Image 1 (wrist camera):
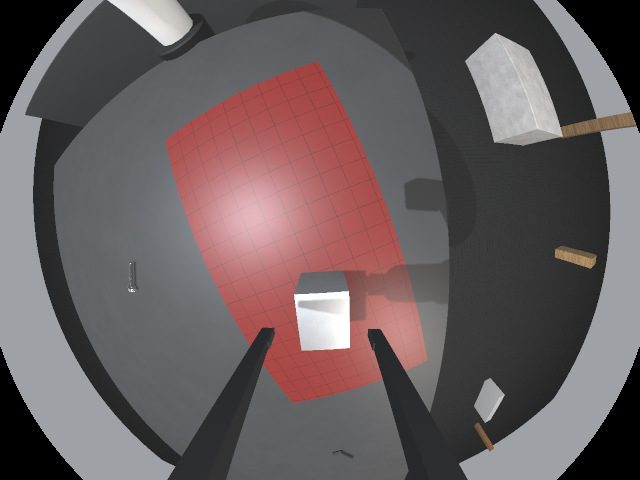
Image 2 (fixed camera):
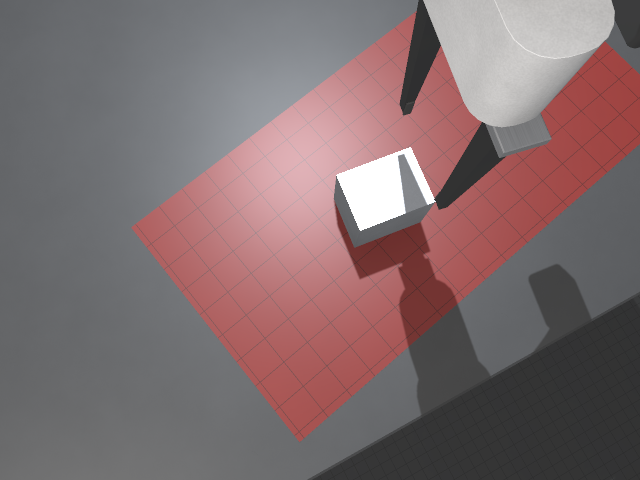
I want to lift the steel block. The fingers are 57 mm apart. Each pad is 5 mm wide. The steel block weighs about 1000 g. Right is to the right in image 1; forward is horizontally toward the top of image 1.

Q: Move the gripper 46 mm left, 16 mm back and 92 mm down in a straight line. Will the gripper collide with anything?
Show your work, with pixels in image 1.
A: Path of the gripper's tip: (321, 333) to (277, 294)
Height above the table: 97 mm to 5 mm
After 48 mm, a finger hits the steel block at (331, 308).
Answer: Yes.
